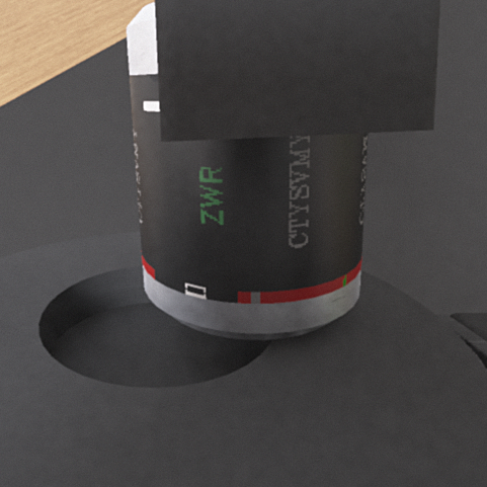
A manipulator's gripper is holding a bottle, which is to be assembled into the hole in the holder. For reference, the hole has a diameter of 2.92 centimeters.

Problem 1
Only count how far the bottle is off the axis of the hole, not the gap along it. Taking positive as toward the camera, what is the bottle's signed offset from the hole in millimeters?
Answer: -5 mm
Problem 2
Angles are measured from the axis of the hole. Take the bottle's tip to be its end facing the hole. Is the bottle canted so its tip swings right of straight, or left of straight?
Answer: Right
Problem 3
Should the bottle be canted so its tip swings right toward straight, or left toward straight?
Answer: Left
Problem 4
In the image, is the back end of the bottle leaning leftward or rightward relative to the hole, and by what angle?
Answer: Leftward, 2.2°
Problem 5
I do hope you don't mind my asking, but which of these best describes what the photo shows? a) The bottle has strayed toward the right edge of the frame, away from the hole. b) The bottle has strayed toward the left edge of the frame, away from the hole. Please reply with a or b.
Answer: a
